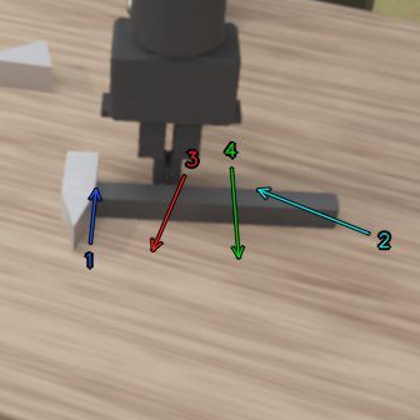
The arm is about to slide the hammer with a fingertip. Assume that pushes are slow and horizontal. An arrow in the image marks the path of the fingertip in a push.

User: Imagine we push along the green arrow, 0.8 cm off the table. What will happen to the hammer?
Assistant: It slides, and turns clockwise by about 40° (seen from above).

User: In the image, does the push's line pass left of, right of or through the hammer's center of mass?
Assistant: Right of it

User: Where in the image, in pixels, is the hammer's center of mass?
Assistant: [95, 194]

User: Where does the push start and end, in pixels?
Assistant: From [231, 168] to [238, 257]
